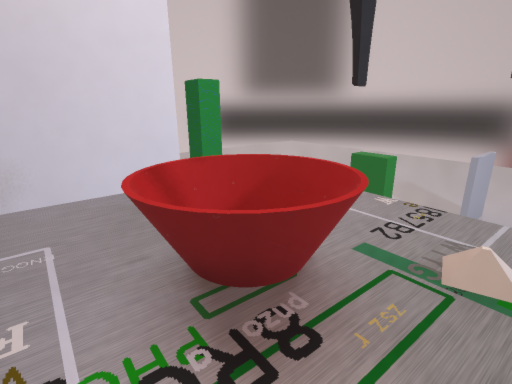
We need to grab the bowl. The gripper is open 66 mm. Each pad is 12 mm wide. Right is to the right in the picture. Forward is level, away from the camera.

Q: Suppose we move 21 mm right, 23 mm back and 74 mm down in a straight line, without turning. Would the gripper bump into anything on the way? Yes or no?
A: No
